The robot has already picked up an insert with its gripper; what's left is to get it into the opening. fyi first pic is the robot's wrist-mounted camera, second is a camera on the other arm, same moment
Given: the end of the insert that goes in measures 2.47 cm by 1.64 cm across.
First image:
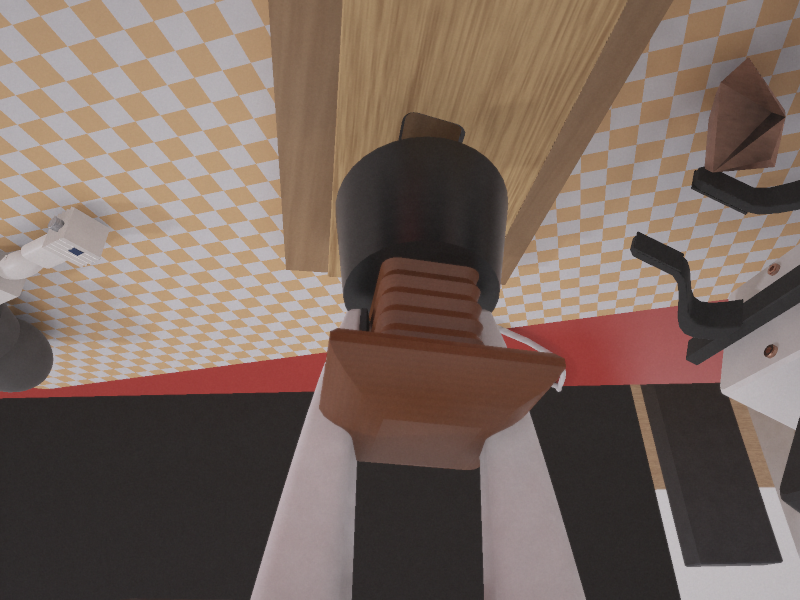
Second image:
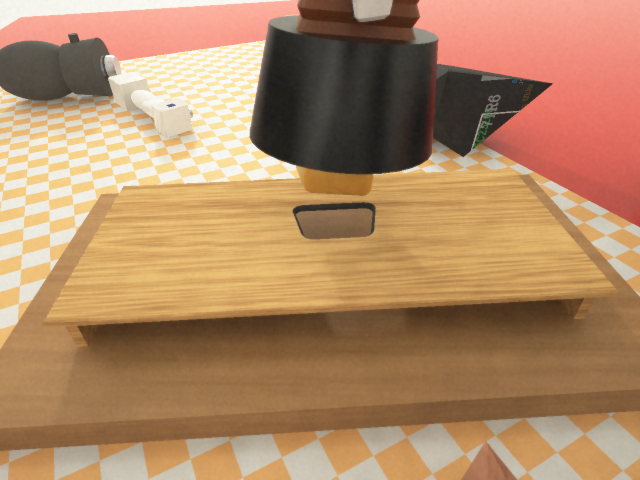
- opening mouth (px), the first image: (428,150)
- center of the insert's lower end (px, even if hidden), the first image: (420,180)
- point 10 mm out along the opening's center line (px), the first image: (429,175)
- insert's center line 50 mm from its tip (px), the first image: (420,324)
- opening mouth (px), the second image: (335,220)
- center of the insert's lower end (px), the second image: (335,181)
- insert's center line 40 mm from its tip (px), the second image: (352,39)
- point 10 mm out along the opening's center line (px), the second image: (336,193)
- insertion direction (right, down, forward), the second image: [0.02, 0.79, 0.62]
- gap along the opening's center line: 12 mm
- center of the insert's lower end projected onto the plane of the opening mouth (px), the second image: (335,215)
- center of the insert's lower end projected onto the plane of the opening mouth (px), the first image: (419,149)

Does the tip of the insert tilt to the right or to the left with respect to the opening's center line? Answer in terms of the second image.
left

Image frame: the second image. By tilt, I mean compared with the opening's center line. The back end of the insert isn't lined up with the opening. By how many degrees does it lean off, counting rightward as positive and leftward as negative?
+5°

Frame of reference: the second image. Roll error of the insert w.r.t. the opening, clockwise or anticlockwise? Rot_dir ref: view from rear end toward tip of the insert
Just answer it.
clockwise

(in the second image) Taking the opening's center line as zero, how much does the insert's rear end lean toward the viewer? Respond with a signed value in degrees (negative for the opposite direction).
-3

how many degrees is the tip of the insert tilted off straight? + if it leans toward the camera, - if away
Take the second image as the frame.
+3°

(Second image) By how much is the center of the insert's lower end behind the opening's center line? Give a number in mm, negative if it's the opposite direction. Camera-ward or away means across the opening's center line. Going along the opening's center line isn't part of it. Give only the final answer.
3

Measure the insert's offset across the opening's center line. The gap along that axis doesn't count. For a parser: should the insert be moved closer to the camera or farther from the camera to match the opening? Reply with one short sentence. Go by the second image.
It should be moved closer to the camera.

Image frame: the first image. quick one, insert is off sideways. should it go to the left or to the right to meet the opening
to the right

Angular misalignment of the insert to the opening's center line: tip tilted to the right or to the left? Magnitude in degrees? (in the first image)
right, 1 degree

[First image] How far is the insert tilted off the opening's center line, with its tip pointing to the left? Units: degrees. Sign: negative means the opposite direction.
-1
